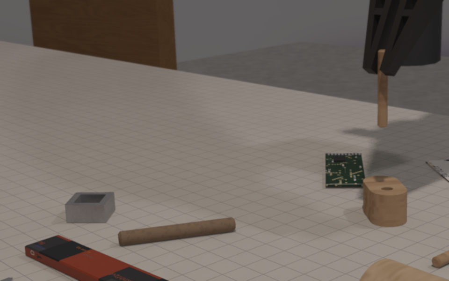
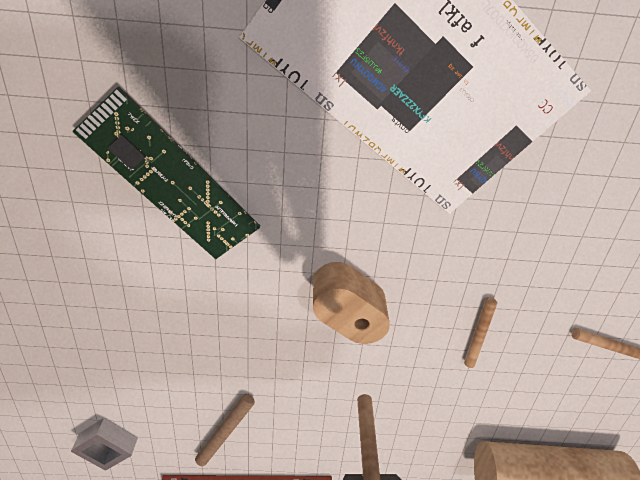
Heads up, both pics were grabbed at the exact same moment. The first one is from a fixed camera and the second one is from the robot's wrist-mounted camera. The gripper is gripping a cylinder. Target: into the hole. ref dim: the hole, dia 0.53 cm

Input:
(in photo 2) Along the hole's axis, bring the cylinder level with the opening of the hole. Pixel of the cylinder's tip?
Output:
[358, 329]
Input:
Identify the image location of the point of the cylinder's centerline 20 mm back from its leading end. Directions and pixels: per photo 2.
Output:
[369, 457]
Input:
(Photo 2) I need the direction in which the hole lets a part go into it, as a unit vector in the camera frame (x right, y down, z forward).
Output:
[0.00, -0.55, 0.83]
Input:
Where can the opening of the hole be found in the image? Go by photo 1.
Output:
[386, 188]
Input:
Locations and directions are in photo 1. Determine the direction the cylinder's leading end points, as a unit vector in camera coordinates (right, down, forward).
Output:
[0.04, 0.97, 0.25]
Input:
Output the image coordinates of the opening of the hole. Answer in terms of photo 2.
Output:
[361, 324]
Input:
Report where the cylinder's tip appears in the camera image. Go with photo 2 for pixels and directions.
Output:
[364, 397]
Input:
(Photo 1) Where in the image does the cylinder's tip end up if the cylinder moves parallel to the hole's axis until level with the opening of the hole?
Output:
[382, 189]
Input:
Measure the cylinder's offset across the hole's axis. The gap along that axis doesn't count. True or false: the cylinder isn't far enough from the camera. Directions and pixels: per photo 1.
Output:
True
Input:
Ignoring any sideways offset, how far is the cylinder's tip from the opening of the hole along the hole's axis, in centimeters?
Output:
2.96 cm
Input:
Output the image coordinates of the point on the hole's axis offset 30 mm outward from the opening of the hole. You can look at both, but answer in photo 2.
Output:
[368, 393]
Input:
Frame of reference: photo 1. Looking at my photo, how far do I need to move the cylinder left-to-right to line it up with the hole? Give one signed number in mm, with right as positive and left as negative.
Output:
+2.2 mm
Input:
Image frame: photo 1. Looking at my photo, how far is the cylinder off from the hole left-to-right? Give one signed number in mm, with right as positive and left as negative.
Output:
-2.2 mm
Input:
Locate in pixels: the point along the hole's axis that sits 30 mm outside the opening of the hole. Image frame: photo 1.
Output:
[387, 125]
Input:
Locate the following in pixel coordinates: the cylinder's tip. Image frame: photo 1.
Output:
[382, 126]
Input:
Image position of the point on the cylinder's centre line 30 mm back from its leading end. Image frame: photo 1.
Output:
[382, 61]
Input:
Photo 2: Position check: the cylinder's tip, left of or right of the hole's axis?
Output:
left
